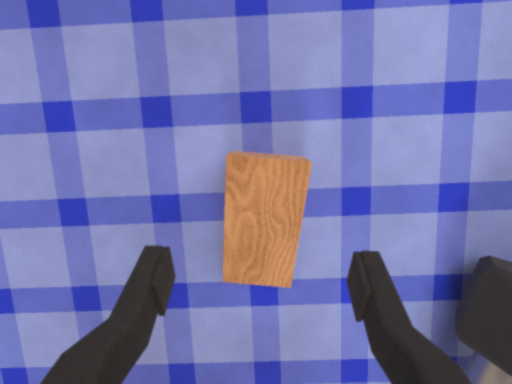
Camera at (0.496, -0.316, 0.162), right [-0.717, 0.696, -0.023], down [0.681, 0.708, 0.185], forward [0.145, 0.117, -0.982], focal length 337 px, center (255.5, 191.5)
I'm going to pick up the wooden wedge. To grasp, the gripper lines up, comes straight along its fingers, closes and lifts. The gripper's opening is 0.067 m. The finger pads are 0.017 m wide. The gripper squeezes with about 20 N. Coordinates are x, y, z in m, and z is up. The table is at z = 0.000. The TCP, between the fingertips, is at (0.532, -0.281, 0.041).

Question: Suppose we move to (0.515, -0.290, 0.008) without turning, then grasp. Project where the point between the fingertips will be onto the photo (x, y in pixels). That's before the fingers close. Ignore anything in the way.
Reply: (273, 197)

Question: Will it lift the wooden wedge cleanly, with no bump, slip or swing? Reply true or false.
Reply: true

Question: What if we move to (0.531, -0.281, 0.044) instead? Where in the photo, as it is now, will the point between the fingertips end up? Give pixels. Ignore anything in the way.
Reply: (262, 265)

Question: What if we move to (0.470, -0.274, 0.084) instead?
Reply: (474, 181)

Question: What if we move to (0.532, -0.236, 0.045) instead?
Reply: (341, 348)

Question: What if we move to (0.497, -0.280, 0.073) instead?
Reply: (354, 230)

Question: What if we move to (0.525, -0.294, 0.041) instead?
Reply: (249, 228)
